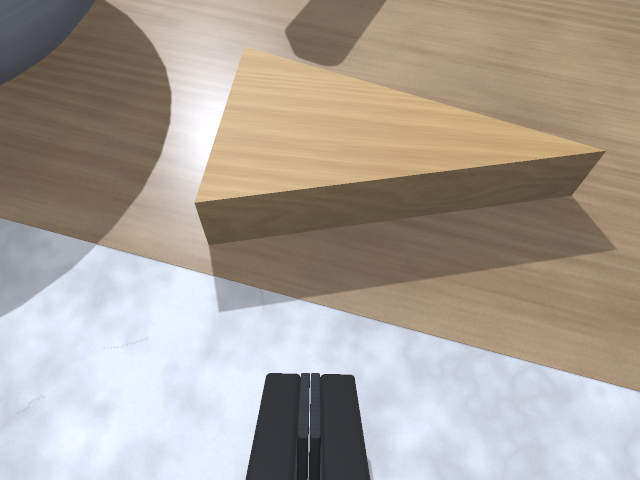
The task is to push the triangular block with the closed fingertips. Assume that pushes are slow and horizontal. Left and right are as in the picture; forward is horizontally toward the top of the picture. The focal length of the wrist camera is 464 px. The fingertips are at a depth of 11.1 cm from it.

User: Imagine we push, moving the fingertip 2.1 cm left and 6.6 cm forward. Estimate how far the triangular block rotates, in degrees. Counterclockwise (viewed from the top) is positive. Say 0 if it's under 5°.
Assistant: -18
